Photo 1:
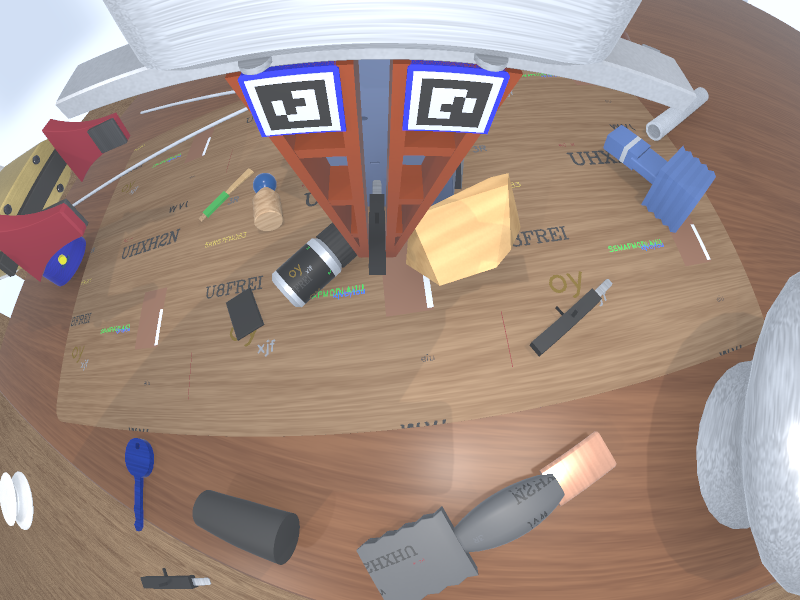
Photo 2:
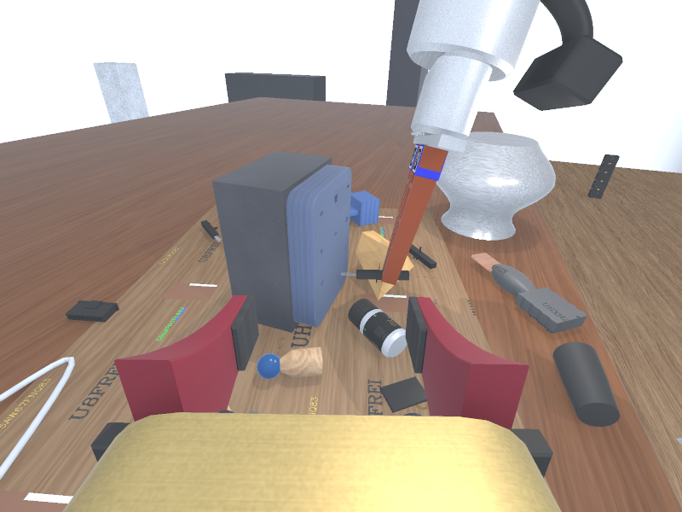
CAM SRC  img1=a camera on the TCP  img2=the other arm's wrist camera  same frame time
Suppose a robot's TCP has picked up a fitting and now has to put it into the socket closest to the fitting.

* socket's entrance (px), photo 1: (374, 162)
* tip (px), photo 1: (376, 180)
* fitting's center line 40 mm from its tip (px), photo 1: (377, 252)
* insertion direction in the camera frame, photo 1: [0.17, -0.90, 0.40]
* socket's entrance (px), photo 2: (334, 265)
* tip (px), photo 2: (341, 273)
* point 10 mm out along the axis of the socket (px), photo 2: (348, 268)
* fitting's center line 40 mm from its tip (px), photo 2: (396, 275)
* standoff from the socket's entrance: 4.7 mm
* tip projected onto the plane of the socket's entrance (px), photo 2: (334, 272)
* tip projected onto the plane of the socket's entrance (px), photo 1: (378, 172)
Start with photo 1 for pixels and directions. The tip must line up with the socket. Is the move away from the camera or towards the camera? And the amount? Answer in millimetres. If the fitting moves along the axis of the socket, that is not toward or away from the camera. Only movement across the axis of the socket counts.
towards, 5.9 mm
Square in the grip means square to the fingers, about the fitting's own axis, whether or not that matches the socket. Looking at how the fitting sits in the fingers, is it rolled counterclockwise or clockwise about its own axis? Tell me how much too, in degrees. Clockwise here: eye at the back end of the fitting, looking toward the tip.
Can't tell exactly from this view: probably between 15° clockwise and 26° counterclockwise. A closer look or another angle would help.
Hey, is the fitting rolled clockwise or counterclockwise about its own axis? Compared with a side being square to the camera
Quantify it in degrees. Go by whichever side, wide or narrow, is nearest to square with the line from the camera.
Unclear from this view: somewhere between 26° clockwise and 15° counterclockwise. I'd look again from closer, or from another side.
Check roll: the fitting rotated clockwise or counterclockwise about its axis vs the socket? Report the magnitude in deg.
Hard to tell from this view: probably between 18° clockwise and 22° counterclockwise. I'd look again from closer, or from another side.
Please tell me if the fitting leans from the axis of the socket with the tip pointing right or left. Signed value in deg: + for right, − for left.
-10
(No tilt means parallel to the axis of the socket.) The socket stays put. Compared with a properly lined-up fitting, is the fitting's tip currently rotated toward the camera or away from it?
The tip is rotated 9° away from the camera.
